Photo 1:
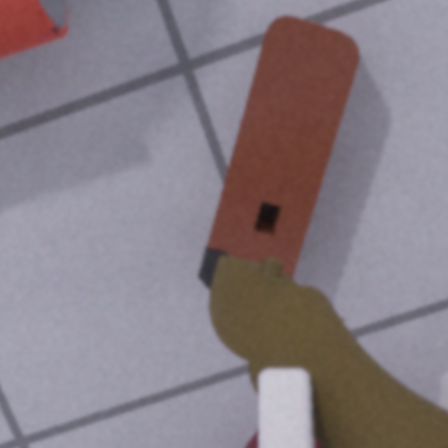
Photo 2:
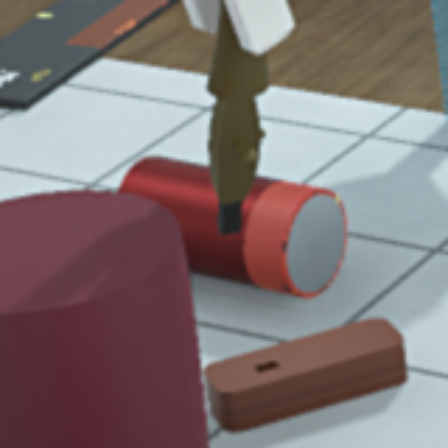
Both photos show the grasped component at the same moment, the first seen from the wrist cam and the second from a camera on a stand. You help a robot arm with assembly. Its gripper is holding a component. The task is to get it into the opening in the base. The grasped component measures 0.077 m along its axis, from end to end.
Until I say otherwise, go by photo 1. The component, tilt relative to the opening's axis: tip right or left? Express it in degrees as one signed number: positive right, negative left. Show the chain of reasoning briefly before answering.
Tip at [210, 263]
50 mm back along its center line: [332, 387]
If it were straight, that would be at [174, 396]
The difference has a component of 157.7 px right
At about 10.9 px/mm, that's 157.7 / 10.9 = 14.5 mm
Its back end leans asin(14.5 / 50) = 17° that way, so its tip points left
So: -17
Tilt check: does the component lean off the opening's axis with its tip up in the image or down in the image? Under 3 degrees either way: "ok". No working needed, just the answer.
ok
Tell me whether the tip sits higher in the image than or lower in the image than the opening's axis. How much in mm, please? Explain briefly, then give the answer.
Tip at [210, 263], opening at [267, 218]
Gap along the axis ≈ 30.4 mm
Pushed straight in, it lands at [223, 218]
Its miss has a component of 0.5 px up in the image
Scale that way ≈ 6.18 px/mm
Offset = 0.5 / 6.18 = 0.1 mm
So: 0.1 mm higher
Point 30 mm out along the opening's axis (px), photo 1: [263, 263]
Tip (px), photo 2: [228, 230]
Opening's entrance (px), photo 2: [266, 366]
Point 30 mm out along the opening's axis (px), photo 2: [249, 241]
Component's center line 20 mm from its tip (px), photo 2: [233, 154]
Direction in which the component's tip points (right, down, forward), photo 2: [-0.15, 0.75, 0.64]
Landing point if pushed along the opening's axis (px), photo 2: [246, 355]
